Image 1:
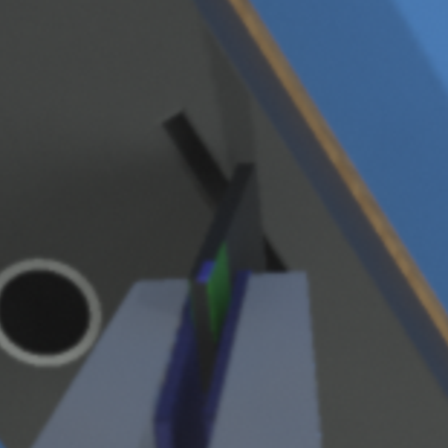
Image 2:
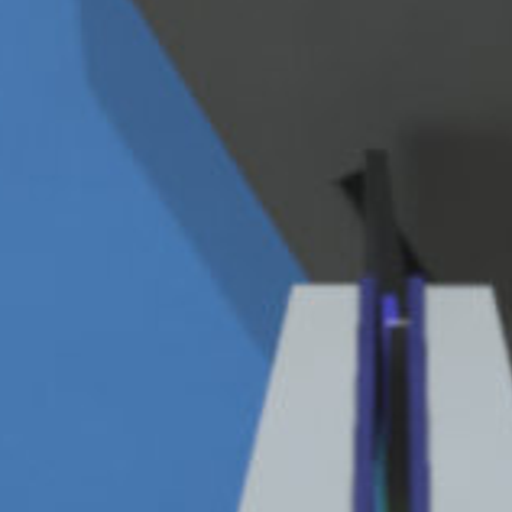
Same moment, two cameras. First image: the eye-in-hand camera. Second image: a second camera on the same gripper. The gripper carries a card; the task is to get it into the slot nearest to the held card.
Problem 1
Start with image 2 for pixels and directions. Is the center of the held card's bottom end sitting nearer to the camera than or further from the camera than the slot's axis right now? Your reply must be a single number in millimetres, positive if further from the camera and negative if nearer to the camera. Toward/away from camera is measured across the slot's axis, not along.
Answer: -5.0
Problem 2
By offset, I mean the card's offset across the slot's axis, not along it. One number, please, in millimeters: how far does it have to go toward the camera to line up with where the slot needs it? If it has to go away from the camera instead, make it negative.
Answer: -5.0 mm
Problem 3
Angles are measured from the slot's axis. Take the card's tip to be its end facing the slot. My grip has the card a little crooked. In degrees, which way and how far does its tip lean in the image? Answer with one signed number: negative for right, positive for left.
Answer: 3.1°
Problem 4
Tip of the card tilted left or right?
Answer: Left
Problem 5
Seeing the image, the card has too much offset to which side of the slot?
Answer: The left
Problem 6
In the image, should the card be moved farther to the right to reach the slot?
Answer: Yes
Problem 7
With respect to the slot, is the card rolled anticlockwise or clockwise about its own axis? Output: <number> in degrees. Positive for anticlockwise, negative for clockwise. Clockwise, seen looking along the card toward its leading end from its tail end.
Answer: -27.2
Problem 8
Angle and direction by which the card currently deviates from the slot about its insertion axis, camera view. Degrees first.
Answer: 27.2° clockwise
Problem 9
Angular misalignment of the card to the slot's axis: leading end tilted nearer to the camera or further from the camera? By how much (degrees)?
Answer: Further, 1.4°
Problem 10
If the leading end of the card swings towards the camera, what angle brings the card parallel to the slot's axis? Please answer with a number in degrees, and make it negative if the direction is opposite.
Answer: 1.4
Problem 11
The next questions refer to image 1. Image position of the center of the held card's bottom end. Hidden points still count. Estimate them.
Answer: [256, 260]
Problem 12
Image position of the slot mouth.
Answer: [229, 207]
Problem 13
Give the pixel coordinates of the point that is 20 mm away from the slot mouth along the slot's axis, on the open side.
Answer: [209, 272]
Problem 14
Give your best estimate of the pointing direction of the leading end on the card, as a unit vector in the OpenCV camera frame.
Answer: [0.04, -0.38, 0.93]
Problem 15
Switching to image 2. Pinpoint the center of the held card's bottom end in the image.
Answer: [375, 255]
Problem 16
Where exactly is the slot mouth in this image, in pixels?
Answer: [405, 271]
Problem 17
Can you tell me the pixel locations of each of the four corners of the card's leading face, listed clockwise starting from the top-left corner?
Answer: [364, 148], [385, 147], [385, 356], [365, 356]
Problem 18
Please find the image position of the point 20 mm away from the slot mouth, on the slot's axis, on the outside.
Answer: [410, 384]
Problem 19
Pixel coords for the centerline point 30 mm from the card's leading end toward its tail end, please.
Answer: [396, 428]
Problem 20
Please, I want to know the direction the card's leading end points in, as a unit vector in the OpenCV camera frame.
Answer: [-0.07, -0.44, 0.90]
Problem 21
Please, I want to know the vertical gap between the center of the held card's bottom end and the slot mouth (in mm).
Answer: 4.8 mm
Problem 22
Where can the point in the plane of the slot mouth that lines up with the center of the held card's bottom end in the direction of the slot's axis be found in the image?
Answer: [374, 230]
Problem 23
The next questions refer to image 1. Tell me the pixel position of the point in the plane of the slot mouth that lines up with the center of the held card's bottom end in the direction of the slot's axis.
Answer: [260, 245]
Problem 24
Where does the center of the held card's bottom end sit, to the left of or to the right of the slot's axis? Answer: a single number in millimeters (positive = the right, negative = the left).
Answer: 4.7
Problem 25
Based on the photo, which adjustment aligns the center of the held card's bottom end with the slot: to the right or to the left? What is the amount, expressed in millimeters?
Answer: Left, 4.7 mm
